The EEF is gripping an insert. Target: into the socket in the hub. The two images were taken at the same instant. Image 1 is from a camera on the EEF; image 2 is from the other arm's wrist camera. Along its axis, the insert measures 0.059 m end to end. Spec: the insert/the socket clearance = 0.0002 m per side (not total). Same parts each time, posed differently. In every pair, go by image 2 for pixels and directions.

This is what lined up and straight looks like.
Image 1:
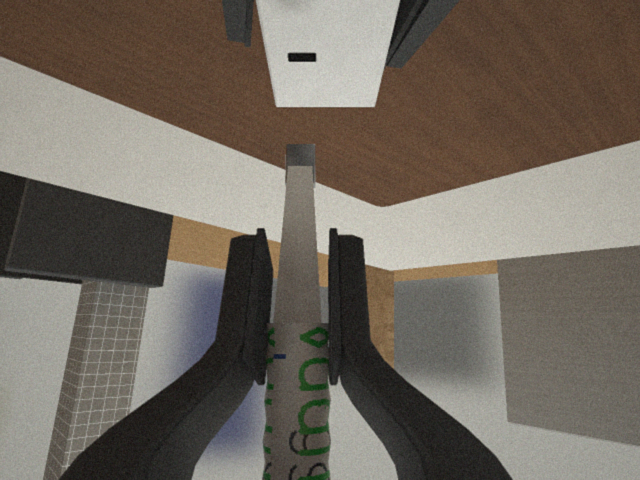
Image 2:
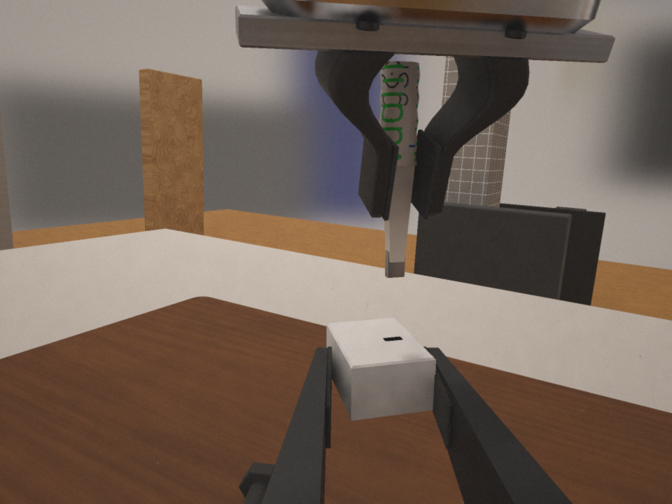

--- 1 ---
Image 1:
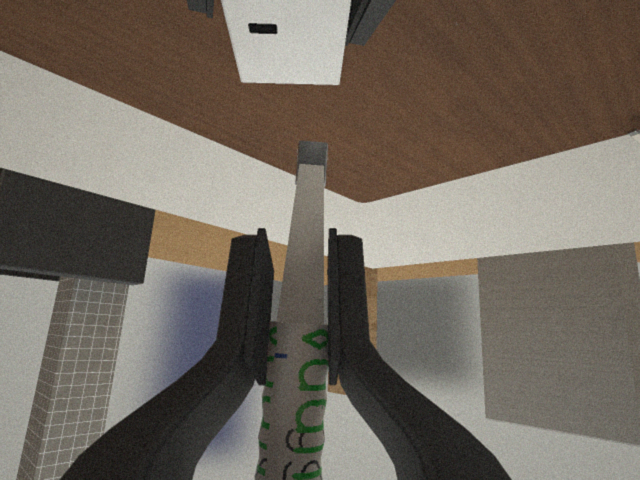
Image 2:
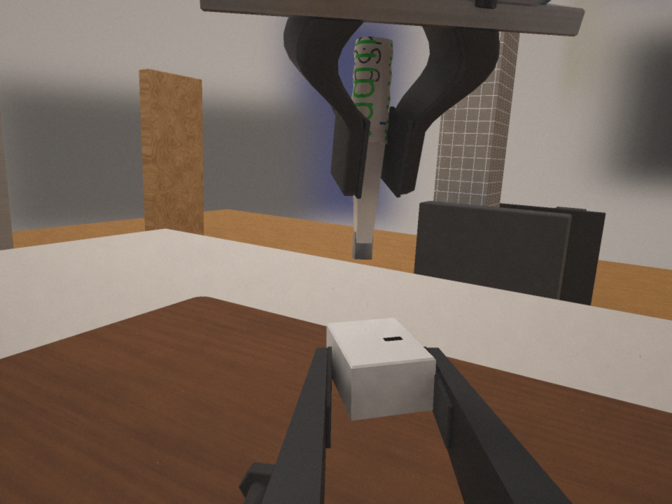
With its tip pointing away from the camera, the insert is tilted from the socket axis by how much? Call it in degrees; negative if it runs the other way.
-4
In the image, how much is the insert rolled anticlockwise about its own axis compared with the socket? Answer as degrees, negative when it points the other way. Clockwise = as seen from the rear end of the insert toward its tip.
-1
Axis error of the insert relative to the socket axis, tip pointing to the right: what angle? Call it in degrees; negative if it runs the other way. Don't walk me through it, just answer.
-2
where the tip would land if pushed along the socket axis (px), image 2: [361, 342]
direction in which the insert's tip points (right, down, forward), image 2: [-0.05, 0.99, 0.15]

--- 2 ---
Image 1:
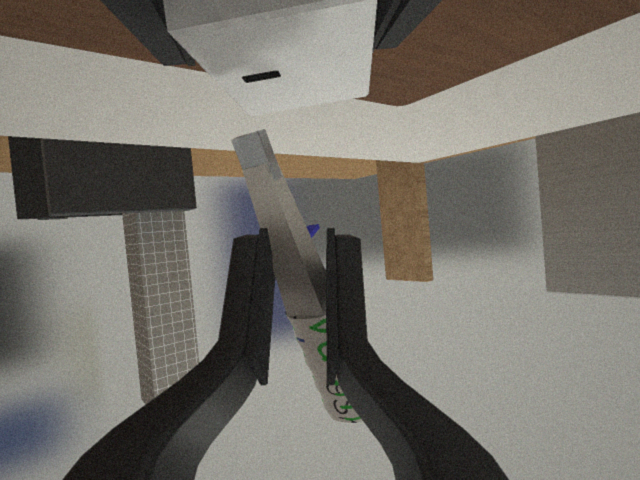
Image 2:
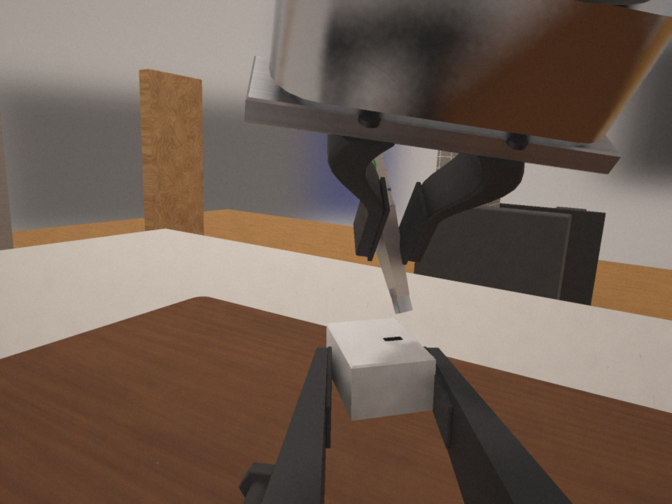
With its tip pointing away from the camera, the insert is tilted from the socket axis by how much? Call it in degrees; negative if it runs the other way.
-18
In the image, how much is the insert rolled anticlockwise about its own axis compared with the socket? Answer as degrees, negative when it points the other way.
22
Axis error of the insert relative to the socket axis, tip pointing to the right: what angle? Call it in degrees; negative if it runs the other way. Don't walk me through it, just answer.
15
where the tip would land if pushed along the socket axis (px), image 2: [403, 337]
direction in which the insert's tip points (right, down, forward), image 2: [0.22, 0.97, -0.12]
